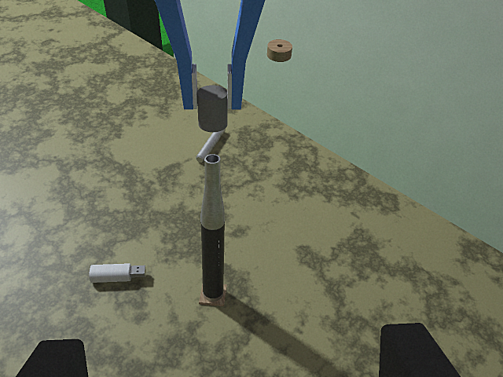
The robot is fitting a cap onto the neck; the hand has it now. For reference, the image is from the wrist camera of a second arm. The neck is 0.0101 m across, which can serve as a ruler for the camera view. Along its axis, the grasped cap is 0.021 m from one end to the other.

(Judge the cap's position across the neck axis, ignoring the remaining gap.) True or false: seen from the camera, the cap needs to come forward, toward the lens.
False

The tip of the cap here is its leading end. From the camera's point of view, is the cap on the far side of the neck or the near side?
The near side
